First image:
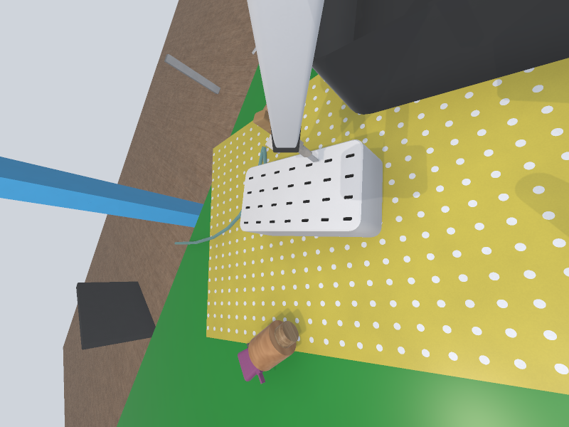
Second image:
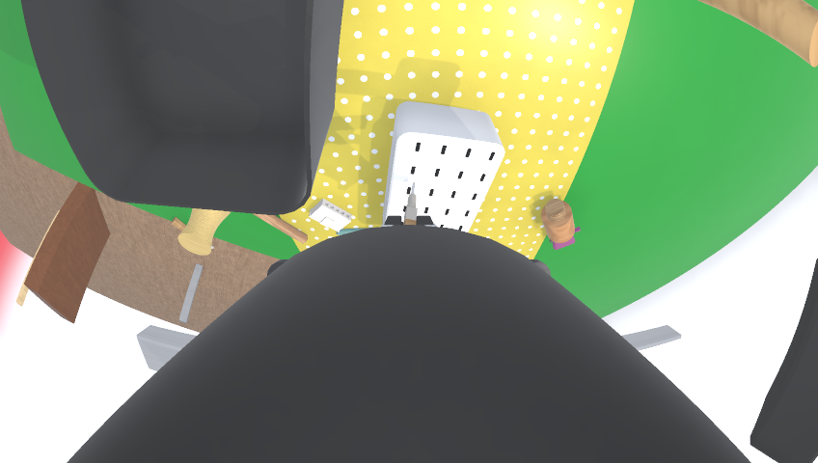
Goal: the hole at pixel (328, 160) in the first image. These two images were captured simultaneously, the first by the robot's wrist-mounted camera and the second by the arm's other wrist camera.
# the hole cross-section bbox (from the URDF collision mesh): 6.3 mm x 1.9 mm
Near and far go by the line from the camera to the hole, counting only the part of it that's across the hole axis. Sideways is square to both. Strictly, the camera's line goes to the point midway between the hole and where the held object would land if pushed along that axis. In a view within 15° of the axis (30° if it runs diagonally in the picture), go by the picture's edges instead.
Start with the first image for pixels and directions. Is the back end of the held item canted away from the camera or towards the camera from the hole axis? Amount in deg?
4° away
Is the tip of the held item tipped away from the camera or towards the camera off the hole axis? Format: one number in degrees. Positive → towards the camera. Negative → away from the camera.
+4
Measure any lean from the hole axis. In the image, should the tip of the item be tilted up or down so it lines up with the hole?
up
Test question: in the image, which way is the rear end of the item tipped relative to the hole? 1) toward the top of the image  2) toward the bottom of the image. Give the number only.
1
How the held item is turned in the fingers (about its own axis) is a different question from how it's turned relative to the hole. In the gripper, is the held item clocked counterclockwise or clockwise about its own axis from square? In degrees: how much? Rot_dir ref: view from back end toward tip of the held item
Hard to tell from this view: somewhere between 36° clockwise and 5° clockwise. A closer look or another angle would help.
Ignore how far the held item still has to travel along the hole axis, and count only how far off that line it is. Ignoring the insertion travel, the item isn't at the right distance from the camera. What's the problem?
It's too far from the camera.
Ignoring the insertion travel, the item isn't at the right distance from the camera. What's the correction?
Bring it closer to the camera.
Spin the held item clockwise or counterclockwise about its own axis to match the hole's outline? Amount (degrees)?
Unclear from this view: somewhere between 13° clockwise and 18° counterclockwise. I'd look again from closer, or from another side.
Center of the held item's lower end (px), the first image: [316, 161]
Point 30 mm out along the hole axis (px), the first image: [305, 146]
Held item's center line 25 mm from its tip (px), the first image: [296, 145]
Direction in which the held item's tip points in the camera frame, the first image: [0.65, 0.29, 0.70]
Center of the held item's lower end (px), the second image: [413, 185]
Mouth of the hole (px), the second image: [413, 170]
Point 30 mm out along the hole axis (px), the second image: [415, 205]
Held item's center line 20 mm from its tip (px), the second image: [411, 208]
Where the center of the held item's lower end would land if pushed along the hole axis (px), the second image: [412, 178]
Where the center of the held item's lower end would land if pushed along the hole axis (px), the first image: [320, 163]
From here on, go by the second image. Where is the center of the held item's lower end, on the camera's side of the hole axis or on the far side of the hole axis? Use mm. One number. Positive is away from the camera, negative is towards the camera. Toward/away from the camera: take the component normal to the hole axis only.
+7.3
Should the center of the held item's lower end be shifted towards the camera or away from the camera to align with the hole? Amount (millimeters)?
7.3 mm towards
